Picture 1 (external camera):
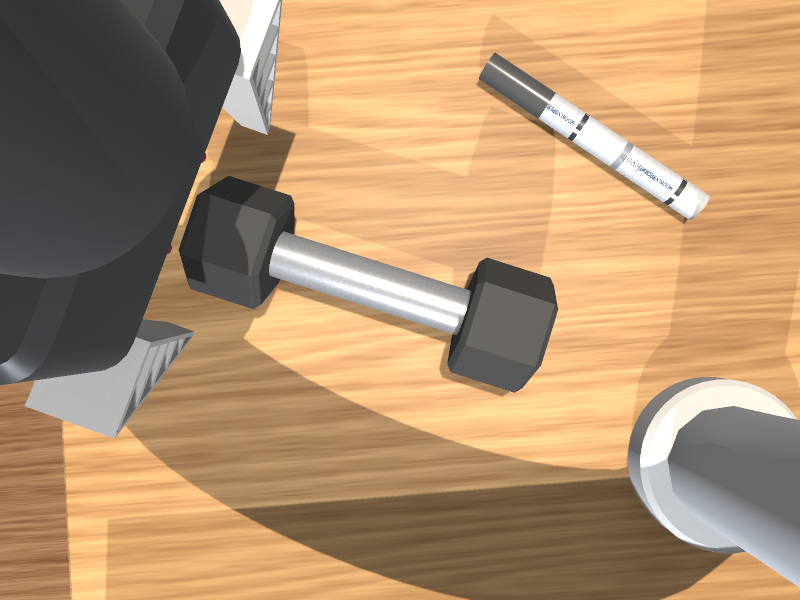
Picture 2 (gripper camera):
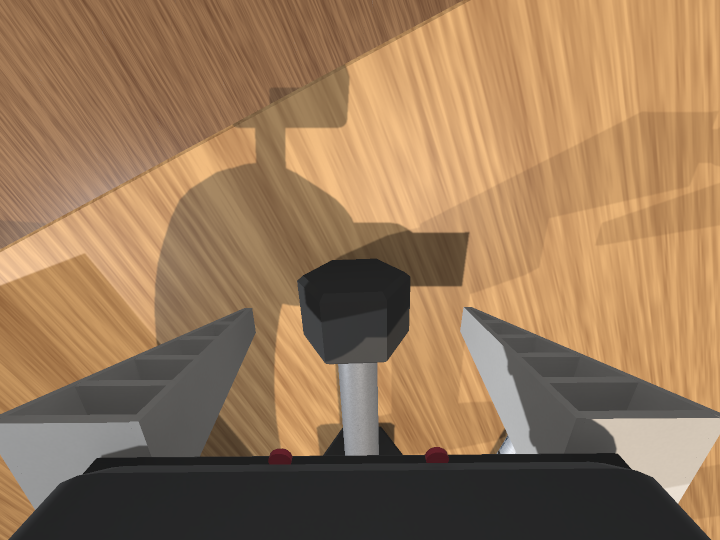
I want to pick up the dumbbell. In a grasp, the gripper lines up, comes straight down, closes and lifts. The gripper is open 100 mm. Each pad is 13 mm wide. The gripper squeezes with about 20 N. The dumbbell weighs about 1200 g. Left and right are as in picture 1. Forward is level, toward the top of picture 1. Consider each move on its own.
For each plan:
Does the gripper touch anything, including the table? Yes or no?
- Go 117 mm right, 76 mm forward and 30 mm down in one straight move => Yes
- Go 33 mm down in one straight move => No
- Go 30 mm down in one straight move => No
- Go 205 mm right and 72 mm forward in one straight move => No
